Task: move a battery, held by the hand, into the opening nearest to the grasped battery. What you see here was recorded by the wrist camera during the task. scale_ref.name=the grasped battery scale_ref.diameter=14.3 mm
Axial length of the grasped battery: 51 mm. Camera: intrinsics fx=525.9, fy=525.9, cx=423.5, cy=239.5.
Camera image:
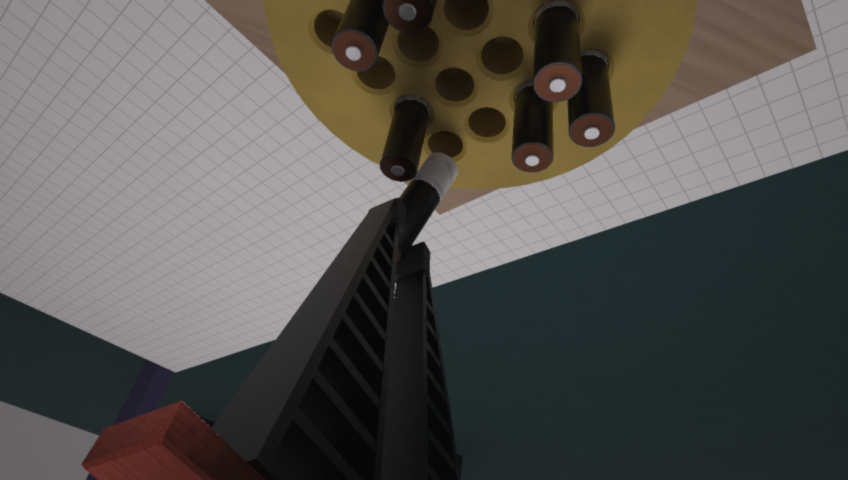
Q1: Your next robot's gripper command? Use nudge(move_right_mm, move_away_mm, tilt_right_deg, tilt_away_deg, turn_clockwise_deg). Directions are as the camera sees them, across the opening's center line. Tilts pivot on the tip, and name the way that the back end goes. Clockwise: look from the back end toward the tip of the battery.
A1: nudge(-0.4, 1.1, 18, -1, 0)
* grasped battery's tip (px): (442, 165)
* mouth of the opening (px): (444, 147)
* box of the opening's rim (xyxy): [427, 133, 462, 160]
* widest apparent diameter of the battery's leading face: 34 px
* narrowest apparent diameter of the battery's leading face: 23 px
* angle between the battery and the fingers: 31 degrees
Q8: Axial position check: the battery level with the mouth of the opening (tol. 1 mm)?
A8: no
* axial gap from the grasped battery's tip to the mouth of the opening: 0.0124 m
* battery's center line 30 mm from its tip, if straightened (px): (433, 220)
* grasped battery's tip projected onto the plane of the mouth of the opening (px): (446, 145)
